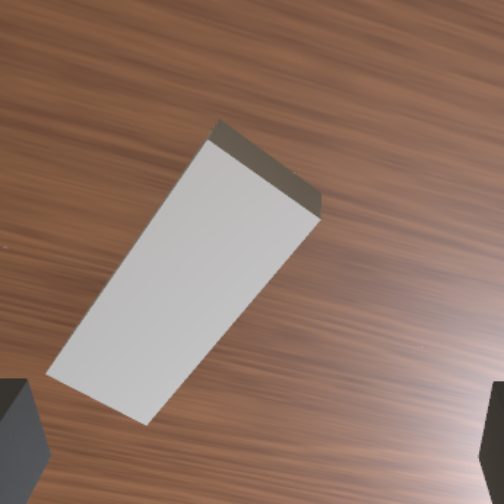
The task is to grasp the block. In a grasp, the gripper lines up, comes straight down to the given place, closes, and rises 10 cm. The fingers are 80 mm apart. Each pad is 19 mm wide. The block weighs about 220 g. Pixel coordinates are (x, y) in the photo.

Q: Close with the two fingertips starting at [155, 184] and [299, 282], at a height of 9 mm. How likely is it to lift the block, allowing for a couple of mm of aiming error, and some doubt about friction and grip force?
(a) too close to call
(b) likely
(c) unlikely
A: b
